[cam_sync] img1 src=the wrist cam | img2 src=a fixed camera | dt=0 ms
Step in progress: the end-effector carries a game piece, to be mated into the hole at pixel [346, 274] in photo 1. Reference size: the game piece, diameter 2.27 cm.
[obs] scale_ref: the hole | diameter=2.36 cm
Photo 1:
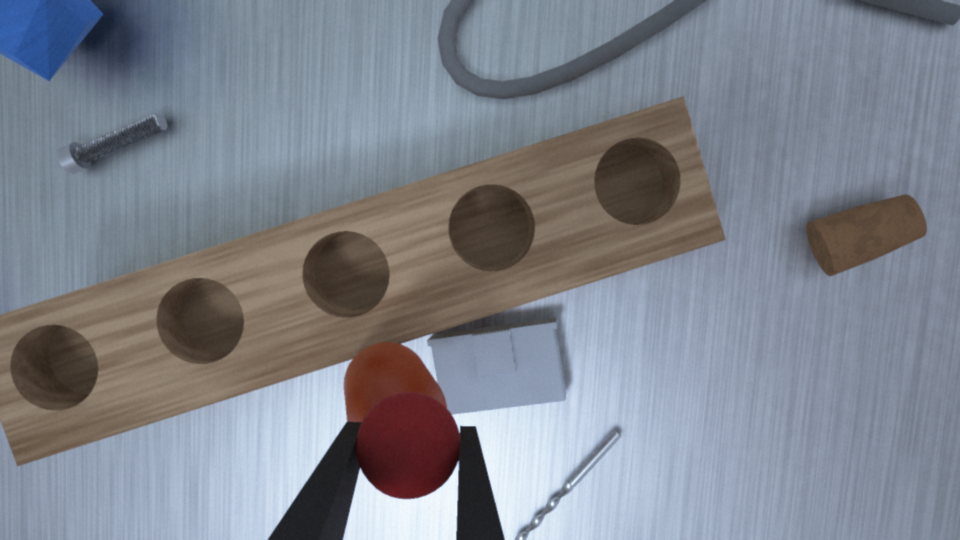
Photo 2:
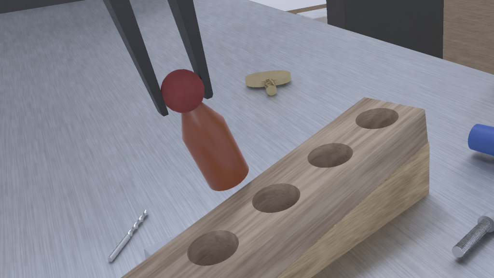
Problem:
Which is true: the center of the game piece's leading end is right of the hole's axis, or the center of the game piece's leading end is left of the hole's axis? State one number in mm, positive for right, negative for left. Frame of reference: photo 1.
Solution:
11.0
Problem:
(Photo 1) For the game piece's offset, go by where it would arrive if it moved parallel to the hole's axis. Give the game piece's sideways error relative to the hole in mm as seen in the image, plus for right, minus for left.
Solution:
+11.0 mm
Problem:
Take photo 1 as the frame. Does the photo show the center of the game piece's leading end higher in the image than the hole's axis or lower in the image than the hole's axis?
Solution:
Lower
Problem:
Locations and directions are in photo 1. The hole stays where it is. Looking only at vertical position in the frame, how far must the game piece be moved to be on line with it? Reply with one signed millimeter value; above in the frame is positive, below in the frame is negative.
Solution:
+29.1 mm
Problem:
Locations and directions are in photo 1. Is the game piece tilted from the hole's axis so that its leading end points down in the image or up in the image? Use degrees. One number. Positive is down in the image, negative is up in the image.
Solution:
-0.3
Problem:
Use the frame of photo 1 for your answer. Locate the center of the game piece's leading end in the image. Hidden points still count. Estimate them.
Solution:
(386, 383)
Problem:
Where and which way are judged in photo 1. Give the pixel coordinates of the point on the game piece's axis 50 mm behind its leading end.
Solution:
(406, 438)
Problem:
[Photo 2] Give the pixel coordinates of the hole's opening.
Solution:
(276, 197)
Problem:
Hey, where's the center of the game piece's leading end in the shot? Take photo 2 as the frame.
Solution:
(228, 176)
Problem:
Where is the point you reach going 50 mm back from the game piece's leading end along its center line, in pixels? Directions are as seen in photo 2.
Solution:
(186, 97)
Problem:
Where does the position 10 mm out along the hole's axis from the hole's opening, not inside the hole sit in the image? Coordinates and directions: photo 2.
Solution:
(271, 180)
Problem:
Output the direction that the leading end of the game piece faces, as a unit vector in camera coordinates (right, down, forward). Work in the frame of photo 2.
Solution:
[0.39, 0.77, 0.51]
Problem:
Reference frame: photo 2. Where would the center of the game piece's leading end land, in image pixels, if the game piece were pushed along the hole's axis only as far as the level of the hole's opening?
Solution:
(230, 182)
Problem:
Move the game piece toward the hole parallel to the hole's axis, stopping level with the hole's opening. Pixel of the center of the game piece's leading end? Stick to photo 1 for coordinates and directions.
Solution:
(387, 380)
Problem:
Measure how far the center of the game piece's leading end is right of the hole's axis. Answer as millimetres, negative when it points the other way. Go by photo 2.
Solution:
-19.8
